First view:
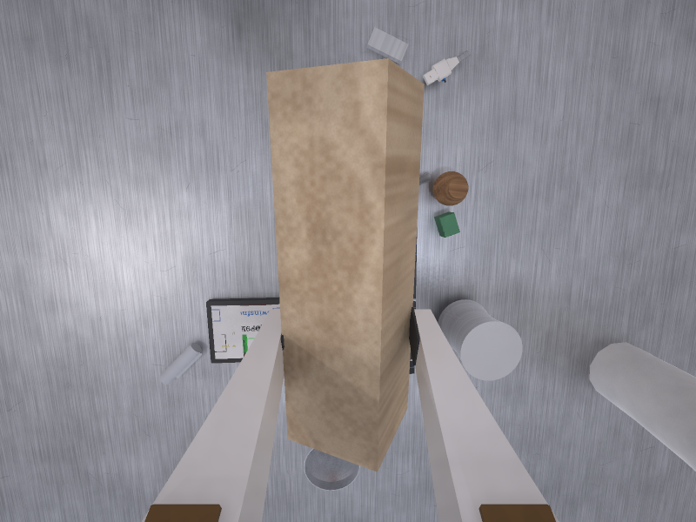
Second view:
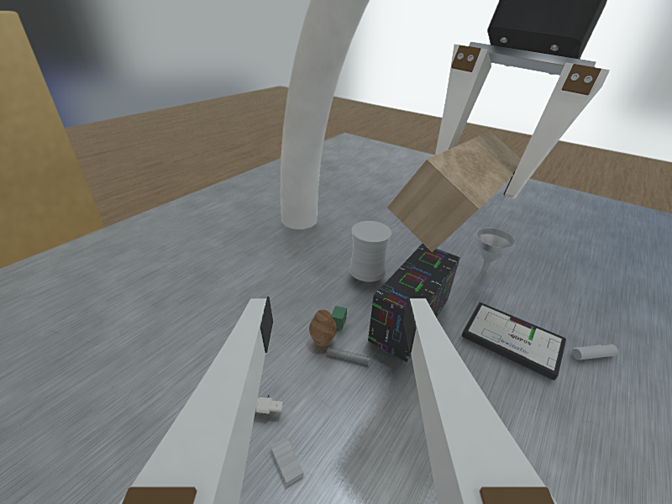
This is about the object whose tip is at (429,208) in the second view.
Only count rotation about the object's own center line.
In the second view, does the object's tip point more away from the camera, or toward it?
toward
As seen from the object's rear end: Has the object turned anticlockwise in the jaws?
yes
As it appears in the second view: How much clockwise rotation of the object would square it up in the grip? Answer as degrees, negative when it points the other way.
-24.7
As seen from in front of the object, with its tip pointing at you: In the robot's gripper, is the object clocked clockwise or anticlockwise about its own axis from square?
clockwise
